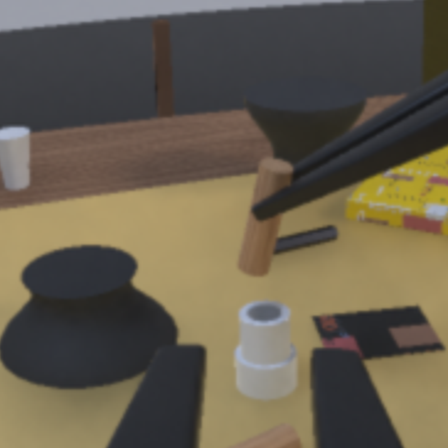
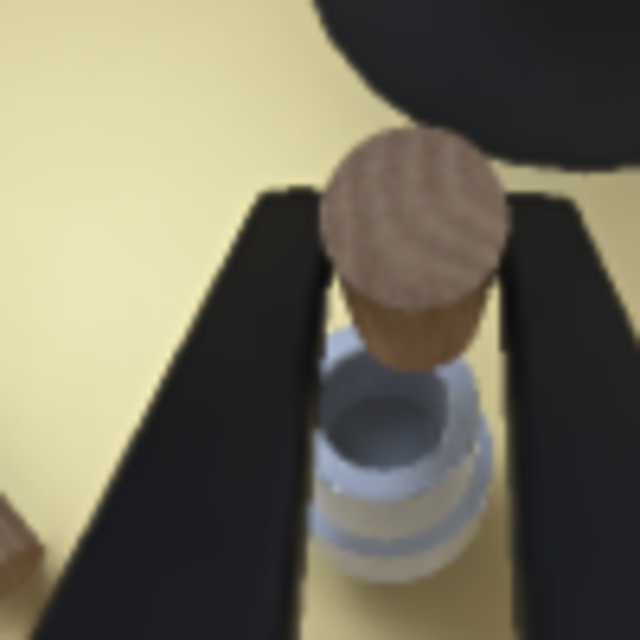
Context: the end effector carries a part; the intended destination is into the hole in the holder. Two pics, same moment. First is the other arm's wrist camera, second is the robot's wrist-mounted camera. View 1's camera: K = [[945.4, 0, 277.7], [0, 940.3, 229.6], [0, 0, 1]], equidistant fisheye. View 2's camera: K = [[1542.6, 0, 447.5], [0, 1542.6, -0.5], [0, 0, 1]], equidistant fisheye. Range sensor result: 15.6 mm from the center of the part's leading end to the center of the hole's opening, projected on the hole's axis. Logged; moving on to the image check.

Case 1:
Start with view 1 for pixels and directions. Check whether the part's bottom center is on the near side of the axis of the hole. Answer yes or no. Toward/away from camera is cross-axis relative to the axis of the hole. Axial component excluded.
no
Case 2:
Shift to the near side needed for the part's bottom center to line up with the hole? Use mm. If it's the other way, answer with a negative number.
3.5
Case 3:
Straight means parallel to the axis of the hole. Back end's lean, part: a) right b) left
a
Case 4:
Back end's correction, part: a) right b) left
b
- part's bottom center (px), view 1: (253, 268)
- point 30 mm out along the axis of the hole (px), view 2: (378, 287)
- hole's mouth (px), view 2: (383, 407)
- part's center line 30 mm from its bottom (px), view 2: (415, 243)
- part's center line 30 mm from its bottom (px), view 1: (271, 190)
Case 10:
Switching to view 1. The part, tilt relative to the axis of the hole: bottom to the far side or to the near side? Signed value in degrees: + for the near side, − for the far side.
-3
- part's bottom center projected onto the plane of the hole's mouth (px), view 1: (254, 307)
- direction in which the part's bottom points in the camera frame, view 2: [-0.02, 0.33, 0.94]
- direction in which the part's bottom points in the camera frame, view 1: [-0.21, 0.87, 0.44]
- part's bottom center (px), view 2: (416, 306)
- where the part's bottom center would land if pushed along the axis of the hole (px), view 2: (415, 366)
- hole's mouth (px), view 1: (264, 312)
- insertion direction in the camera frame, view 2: [-0.03, 0.54, 0.84]
